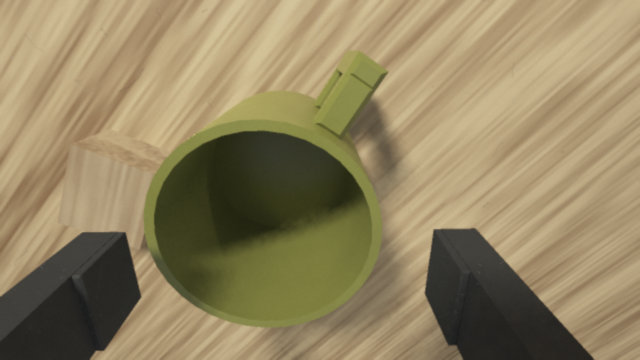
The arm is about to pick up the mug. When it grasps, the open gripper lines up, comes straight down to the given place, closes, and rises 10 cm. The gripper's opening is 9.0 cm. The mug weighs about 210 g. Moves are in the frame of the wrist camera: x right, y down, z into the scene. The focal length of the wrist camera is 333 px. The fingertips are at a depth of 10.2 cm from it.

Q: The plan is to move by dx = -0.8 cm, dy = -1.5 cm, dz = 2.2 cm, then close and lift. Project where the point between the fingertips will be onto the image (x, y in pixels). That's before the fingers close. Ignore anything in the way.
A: [267, 208]

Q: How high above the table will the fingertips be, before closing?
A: 6.8 cm

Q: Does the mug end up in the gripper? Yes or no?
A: Yes

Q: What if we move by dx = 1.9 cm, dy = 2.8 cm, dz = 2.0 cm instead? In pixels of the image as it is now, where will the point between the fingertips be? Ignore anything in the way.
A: [339, 327]

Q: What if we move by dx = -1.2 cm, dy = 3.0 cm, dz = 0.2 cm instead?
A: [246, 358]
